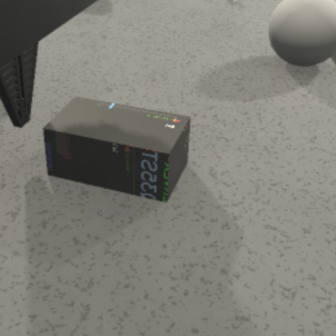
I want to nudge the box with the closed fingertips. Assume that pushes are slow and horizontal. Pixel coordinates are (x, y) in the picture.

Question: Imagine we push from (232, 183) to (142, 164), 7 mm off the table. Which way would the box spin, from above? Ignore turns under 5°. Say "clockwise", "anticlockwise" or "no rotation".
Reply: no rotation

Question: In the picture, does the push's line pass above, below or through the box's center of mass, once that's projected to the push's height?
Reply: Through it

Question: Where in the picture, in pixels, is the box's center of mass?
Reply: (118, 146)

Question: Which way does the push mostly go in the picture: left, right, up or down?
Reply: left
